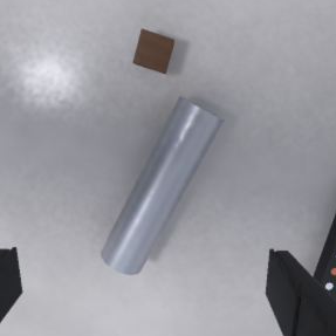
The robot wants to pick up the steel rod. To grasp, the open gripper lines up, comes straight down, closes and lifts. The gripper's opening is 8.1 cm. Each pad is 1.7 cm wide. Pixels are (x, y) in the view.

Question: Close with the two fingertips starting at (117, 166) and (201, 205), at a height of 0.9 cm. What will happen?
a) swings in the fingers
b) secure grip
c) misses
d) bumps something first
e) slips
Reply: b
